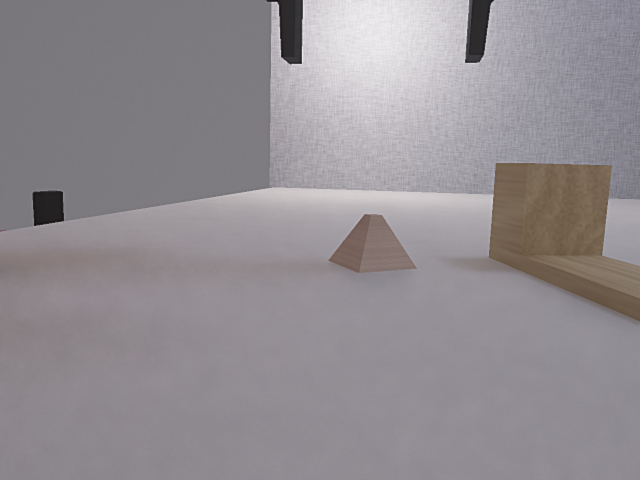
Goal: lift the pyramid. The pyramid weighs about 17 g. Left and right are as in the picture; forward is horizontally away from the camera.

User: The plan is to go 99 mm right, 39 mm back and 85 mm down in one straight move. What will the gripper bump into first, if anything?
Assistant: Nothing
